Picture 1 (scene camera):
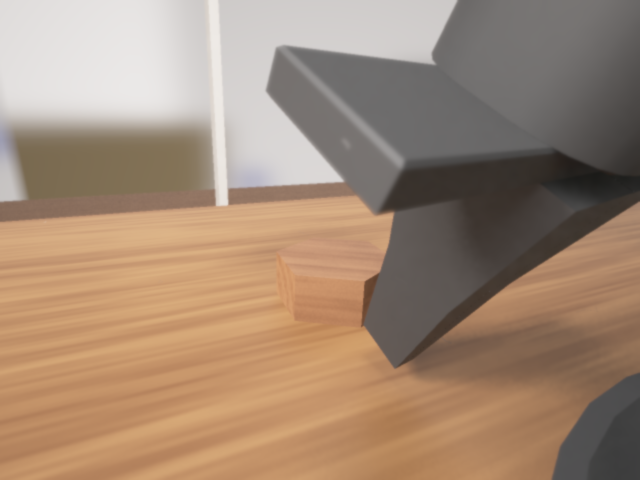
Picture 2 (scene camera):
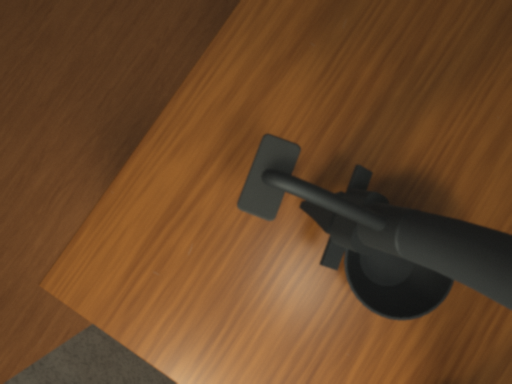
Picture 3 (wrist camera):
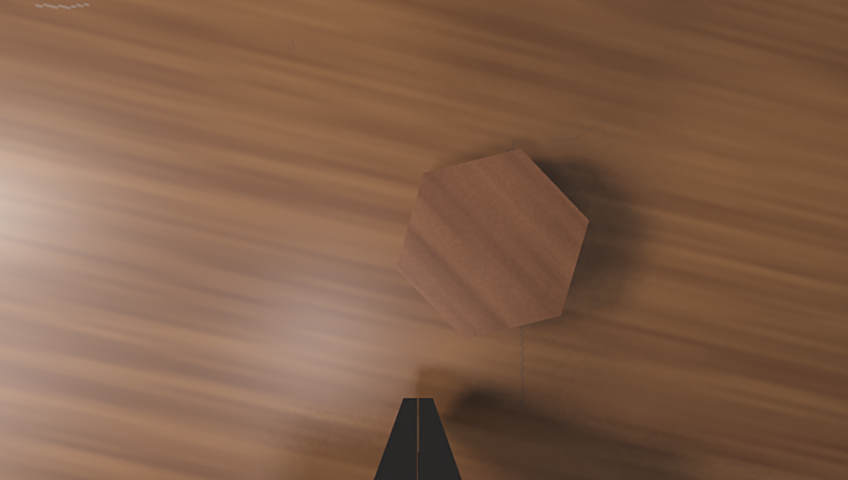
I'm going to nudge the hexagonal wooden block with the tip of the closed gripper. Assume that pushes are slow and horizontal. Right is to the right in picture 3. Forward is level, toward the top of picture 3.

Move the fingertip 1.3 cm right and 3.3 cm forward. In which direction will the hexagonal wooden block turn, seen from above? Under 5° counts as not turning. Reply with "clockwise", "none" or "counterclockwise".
none
